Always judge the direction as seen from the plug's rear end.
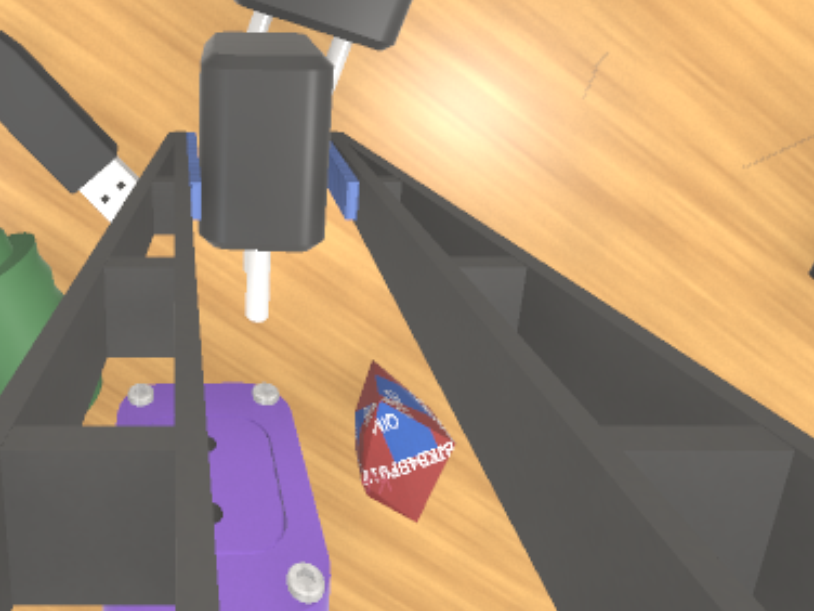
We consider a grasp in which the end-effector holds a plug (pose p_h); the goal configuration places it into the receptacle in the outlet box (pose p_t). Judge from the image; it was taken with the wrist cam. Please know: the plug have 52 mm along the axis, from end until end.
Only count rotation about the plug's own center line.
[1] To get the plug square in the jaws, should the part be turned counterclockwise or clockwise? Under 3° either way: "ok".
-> Counterclockwise
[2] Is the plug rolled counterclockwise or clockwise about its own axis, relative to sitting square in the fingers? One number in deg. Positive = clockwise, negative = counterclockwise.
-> 5
